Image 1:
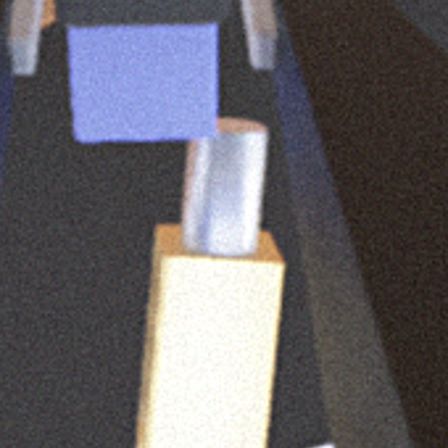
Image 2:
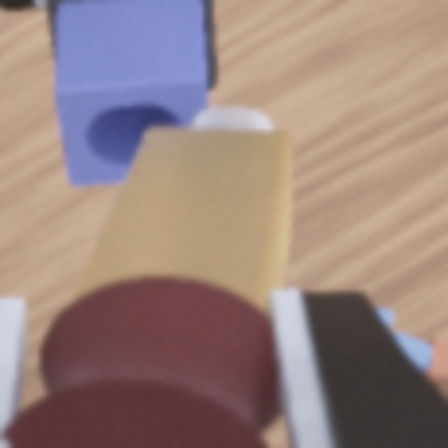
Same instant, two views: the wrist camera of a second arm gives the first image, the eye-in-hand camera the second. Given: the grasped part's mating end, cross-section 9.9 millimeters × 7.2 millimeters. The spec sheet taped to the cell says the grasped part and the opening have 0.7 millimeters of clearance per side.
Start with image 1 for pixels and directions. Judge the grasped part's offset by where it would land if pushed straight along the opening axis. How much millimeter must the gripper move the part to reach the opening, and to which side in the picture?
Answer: 10.8 mm to the left

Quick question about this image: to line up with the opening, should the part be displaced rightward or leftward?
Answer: It should be displaced leftward.

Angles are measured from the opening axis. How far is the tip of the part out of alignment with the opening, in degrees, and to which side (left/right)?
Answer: 5 degrees, right

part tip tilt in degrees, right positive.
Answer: 5

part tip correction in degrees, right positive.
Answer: -5

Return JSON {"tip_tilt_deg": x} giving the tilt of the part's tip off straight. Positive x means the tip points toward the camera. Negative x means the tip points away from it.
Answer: {"tip_tilt_deg": -23}

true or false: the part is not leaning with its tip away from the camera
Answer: false
